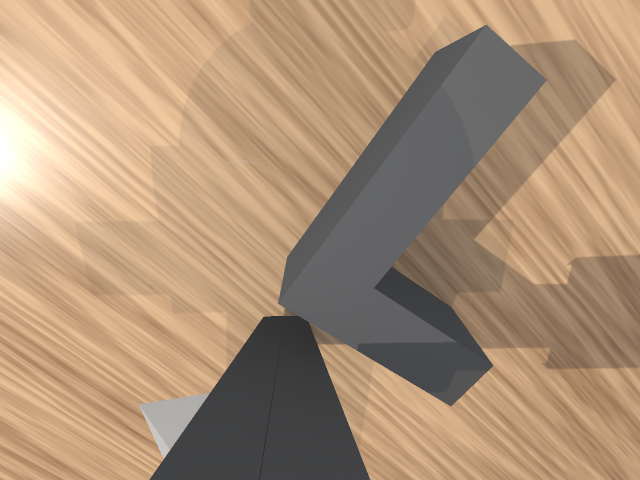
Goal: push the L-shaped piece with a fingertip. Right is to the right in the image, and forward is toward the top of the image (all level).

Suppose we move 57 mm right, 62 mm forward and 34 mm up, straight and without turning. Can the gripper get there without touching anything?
No

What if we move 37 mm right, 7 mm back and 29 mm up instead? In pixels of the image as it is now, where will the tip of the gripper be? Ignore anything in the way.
(419, 418)

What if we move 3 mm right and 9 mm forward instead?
(295, 309)
